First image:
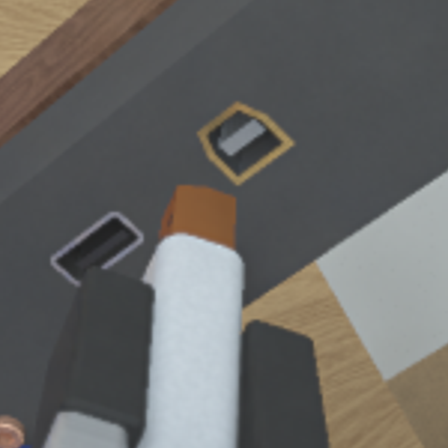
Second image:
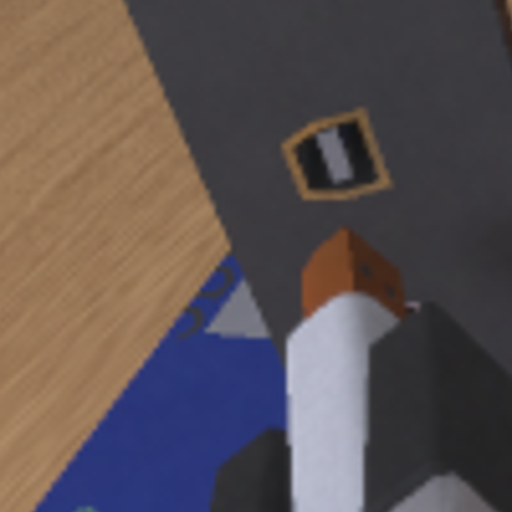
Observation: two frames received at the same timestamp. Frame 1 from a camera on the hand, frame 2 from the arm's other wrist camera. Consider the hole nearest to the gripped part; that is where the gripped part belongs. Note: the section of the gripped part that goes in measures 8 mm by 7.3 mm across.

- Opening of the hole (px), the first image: [241, 141]
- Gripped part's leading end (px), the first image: [197, 210]
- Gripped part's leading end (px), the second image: [346, 268]
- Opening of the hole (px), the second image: [334, 159]
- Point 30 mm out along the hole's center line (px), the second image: [339, 350]
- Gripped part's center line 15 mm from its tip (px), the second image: [358, 368]
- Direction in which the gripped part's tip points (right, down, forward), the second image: [-0.11, -0.42, 0.90]
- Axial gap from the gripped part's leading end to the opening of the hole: 11.2 mm
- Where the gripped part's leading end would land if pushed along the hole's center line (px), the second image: [344, 204]
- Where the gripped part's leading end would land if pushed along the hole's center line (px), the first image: [205, 161]
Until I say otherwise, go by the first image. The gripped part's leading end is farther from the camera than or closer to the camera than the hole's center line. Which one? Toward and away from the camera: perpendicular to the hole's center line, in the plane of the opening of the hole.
Farther
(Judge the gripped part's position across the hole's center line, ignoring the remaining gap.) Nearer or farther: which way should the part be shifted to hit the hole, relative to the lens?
Nearer
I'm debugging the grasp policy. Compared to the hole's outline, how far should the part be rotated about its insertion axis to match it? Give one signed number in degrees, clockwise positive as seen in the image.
26°
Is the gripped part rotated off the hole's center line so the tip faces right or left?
Left
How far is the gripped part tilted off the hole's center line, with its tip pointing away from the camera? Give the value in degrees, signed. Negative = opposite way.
-2
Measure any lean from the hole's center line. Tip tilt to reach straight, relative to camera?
2° away from the camera.
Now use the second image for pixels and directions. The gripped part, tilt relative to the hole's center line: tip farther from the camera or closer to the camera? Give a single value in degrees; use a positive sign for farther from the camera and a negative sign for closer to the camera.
1
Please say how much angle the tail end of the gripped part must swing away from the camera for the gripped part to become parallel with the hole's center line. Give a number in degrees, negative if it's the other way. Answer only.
1
